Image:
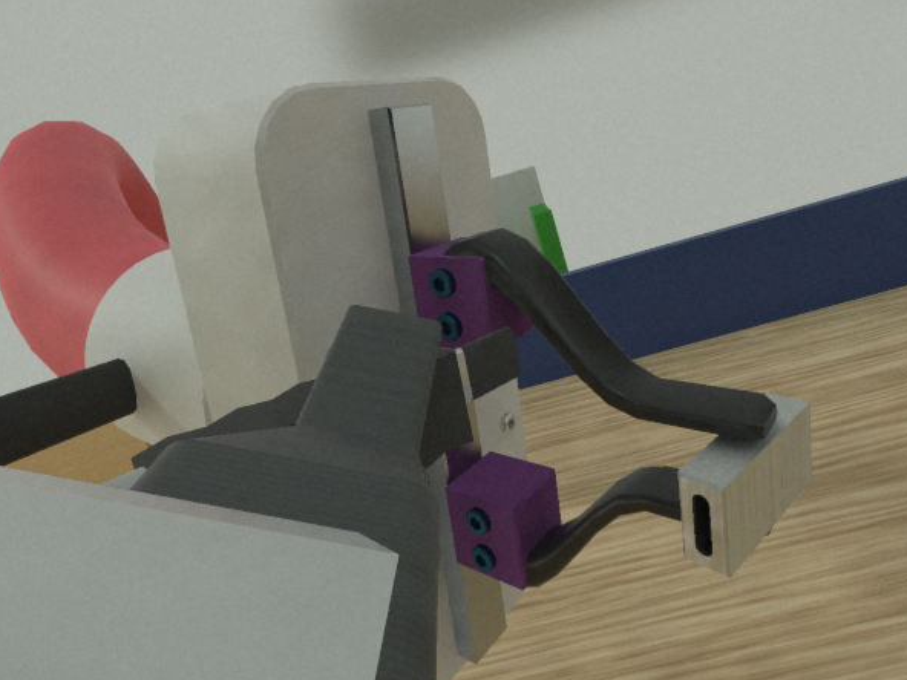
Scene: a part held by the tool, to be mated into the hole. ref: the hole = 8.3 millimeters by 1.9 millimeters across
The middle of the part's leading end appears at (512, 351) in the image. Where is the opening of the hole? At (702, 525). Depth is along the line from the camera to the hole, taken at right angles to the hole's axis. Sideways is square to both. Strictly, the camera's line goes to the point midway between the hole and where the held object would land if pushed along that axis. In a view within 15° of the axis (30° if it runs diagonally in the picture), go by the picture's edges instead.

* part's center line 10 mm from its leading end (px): (464, 374)
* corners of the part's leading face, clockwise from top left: (504, 327), (512, 328), (521, 375), (513, 374)
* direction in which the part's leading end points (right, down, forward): [0.72, -0.24, 0.65]
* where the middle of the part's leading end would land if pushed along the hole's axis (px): (522, 346)
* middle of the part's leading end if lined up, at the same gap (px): (694, 534)

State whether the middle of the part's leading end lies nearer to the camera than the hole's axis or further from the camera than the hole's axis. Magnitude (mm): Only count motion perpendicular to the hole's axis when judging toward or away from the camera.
9.0 mm further

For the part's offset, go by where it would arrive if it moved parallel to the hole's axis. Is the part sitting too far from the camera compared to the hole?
Yes

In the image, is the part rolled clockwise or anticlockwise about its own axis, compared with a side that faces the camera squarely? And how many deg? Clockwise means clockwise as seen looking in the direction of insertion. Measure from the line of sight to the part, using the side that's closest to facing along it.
23° clockwise

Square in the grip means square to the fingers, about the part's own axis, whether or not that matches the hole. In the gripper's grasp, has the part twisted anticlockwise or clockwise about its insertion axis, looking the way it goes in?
Anticlockwise

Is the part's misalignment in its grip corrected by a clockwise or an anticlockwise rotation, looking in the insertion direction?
Clockwise
